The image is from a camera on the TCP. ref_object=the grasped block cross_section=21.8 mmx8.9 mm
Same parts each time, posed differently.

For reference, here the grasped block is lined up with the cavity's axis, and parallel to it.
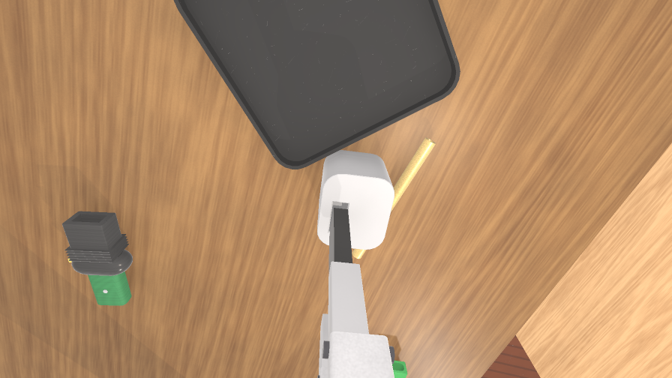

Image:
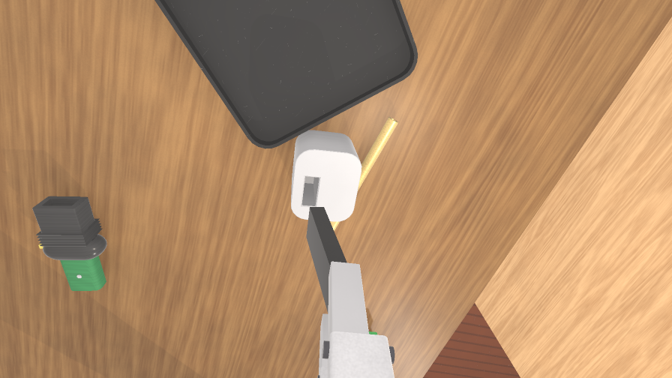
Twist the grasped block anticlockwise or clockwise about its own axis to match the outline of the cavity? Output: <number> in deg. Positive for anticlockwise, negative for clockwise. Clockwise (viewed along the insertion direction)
-1

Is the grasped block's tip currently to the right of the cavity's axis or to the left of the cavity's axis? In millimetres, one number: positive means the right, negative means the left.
1

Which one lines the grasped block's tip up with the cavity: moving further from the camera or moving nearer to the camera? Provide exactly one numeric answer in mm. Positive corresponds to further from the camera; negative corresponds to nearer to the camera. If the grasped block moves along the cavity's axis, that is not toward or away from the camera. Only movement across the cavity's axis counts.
-6

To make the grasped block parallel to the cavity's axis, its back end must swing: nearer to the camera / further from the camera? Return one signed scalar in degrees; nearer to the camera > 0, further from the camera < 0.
1
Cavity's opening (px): [310, 192]
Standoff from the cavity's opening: 29 mm

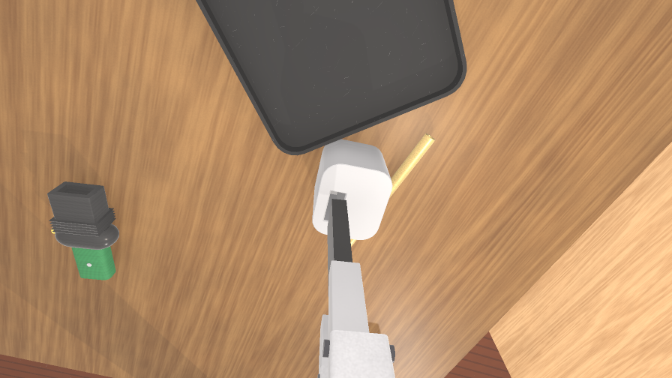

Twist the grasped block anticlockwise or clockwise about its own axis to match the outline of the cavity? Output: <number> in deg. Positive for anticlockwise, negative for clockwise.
-5

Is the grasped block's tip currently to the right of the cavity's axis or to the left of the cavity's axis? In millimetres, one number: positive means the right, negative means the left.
1

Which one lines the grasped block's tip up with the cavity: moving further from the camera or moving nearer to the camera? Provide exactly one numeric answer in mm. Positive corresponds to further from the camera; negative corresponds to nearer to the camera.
2

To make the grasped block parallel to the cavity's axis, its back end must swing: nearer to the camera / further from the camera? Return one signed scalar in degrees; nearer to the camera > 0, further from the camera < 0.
3
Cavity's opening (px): [334, 207]
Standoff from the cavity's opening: 9 mm

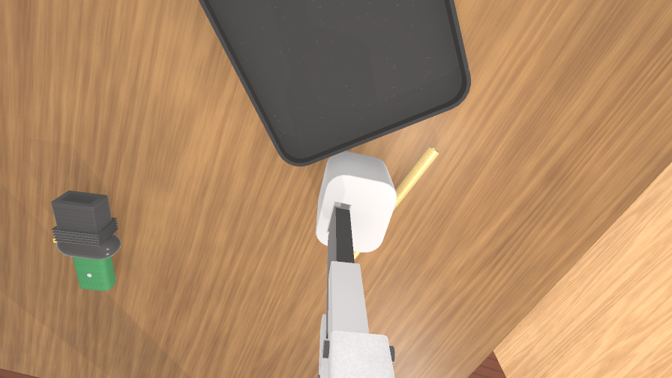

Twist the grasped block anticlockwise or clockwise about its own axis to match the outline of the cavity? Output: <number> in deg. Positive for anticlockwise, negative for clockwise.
0

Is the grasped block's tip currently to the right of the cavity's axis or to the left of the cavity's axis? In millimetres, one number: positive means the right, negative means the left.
0

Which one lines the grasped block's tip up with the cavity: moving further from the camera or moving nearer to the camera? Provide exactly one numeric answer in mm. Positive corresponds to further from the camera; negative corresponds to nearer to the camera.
0

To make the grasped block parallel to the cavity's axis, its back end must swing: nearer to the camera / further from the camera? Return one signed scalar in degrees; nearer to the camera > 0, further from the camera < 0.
0
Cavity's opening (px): [338, 218]
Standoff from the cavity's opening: 5 mm

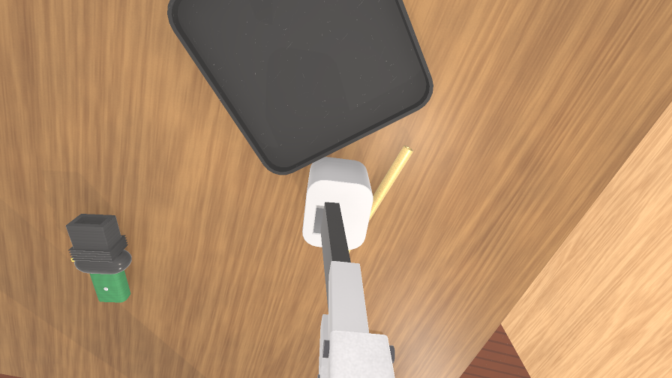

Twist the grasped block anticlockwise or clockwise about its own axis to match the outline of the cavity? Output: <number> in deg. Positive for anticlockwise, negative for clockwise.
0

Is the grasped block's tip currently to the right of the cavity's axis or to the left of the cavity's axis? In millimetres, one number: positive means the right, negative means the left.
5

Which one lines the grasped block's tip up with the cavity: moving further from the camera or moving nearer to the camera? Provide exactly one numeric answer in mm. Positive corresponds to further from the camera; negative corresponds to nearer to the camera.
16

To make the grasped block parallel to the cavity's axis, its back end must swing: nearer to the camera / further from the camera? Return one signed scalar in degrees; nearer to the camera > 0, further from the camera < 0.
4
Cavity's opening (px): [321, 220]
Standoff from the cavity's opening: 20 mm

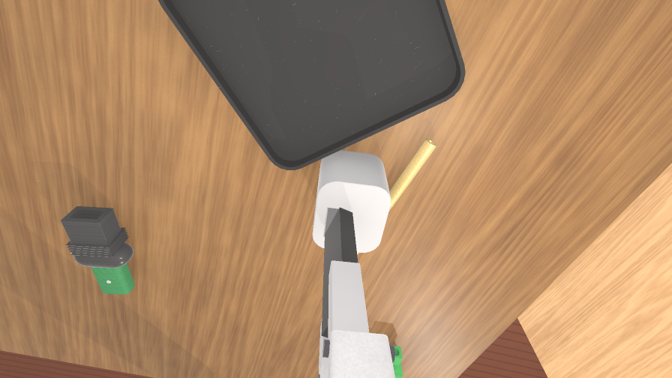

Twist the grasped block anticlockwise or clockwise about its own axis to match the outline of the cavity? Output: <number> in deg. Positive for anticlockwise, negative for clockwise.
18

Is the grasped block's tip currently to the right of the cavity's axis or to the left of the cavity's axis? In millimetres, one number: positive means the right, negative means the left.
3

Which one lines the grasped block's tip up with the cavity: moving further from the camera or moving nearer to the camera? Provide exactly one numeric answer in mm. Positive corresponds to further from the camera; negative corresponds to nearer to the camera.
2

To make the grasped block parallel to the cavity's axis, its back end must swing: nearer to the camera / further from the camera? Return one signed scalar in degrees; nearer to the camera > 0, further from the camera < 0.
-6
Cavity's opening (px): [333, 223]
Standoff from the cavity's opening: 1 mm

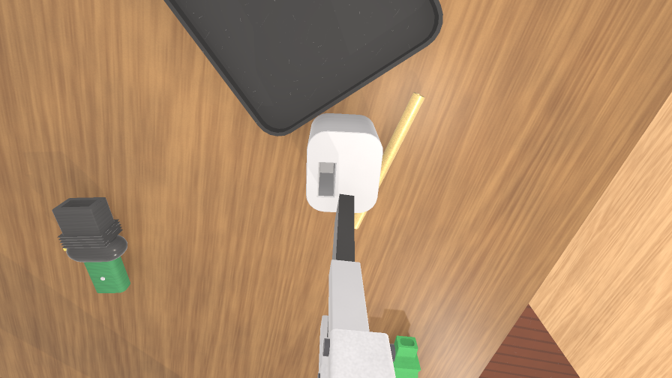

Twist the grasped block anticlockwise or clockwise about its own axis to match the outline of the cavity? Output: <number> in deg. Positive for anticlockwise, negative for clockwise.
5

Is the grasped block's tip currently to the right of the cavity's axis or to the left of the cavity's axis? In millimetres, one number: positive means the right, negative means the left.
10

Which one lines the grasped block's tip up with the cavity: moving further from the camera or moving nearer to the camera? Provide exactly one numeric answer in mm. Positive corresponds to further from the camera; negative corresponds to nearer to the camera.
-15

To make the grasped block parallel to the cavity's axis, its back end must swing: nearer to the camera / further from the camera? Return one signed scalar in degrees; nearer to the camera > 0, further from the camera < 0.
9
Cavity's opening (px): [326, 180]
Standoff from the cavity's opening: 9 mm

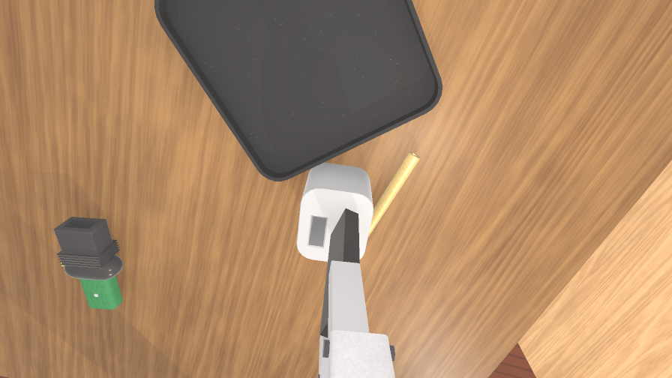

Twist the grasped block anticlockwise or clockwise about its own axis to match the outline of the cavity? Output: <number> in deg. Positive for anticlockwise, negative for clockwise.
17

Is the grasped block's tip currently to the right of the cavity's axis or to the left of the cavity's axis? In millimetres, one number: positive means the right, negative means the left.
17

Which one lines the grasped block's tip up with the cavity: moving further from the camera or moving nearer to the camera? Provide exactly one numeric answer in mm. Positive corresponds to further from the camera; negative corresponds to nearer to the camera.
8

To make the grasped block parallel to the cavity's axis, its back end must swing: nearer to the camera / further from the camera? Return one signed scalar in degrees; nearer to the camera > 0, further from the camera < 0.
0
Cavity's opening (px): [317, 232]
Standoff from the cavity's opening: 0 mm
